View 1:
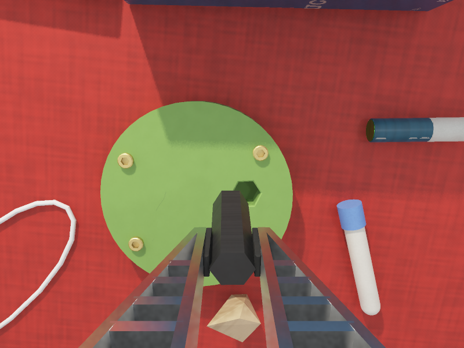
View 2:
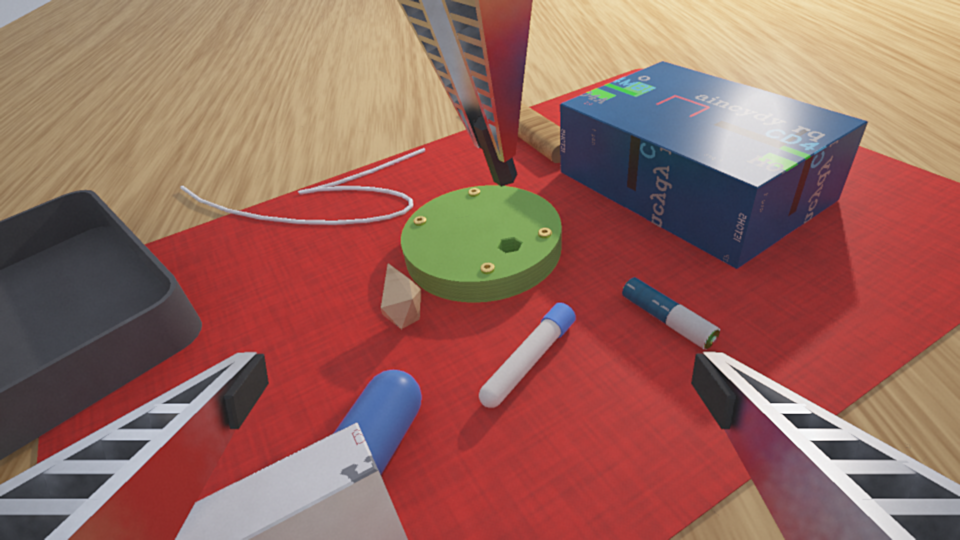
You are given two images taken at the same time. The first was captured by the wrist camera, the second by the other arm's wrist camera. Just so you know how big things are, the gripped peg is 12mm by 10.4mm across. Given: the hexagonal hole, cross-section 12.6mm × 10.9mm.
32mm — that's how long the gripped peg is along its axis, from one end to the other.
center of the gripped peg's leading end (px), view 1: x=230, y=203
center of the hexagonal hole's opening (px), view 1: x=246, y=194
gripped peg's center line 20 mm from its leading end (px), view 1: x=231, y=239
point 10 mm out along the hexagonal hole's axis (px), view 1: x=247, y=200
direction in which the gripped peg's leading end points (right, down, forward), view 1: [-0.02, -0.44, 0.90]
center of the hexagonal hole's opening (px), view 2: x=509, y=244
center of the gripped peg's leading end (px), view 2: x=505, y=178
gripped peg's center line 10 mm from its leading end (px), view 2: x=500, y=161
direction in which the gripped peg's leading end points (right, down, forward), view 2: [0.28, 0.63, 0.73]
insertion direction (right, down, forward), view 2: [0.10, 0.76, 0.64]
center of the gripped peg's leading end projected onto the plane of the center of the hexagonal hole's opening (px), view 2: x=510, y=234
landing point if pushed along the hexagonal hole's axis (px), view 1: x=230, y=180

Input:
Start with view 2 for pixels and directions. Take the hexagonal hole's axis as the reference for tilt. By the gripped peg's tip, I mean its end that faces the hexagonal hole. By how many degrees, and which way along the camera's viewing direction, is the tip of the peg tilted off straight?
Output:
9° away from the camera

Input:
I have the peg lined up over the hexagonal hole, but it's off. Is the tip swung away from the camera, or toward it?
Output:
Away from the camera.

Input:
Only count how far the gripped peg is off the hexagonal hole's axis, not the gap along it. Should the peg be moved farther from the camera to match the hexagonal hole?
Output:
No

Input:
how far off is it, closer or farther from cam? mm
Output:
farther, 9 mm

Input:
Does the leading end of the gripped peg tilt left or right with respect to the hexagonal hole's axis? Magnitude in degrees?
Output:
10 degrees right

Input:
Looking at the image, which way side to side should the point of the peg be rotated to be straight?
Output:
Left

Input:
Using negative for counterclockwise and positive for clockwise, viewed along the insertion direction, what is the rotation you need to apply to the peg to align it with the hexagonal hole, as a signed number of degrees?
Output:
-3°

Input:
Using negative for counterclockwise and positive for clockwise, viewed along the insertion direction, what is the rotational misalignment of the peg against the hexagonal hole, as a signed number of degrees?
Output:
+3°

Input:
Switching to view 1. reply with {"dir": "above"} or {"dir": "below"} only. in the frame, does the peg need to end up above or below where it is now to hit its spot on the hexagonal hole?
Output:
{"dir": "below"}

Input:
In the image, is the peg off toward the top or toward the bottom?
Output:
Top
